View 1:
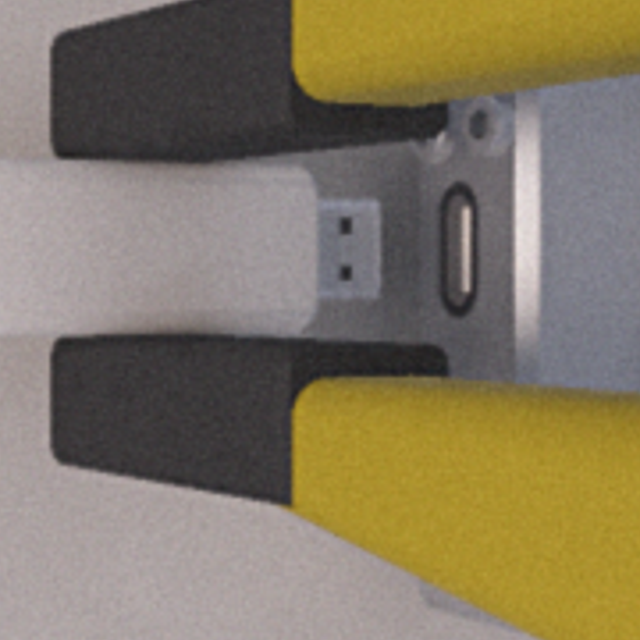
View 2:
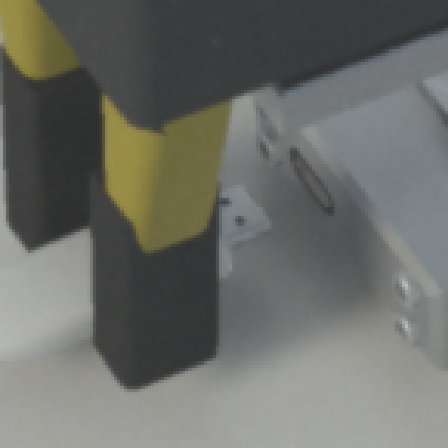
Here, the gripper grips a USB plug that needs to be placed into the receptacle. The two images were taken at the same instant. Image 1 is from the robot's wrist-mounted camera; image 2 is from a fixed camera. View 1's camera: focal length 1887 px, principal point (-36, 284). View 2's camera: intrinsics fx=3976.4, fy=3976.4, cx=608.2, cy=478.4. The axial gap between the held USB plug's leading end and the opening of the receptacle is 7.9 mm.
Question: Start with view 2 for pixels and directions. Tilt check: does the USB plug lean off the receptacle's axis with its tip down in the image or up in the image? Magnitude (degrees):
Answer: 0°
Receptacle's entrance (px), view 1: (458, 249)
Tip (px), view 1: (373, 249)
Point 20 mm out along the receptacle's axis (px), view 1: (240, 248)
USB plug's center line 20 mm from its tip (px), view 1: (146, 248)
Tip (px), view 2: (256, 207)
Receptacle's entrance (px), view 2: (311, 181)
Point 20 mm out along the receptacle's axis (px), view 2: (170, 244)
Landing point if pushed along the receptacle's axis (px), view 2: (312, 182)
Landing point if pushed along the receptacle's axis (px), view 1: (457, 250)
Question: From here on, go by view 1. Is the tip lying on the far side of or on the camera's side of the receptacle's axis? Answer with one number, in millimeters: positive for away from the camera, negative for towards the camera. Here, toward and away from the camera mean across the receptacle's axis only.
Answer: 0
